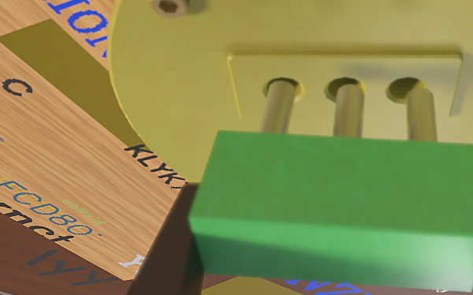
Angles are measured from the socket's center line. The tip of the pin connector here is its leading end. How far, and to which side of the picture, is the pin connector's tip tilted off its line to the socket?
4° to the right
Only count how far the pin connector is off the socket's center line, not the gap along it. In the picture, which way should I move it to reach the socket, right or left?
left
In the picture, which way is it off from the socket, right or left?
right
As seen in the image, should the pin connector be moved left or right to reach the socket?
Left
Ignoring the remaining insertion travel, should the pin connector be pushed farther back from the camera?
Yes.
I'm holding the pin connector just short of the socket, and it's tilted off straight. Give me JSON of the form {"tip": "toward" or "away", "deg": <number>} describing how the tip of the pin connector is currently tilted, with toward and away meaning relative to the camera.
{"tip": "away", "deg": 9}
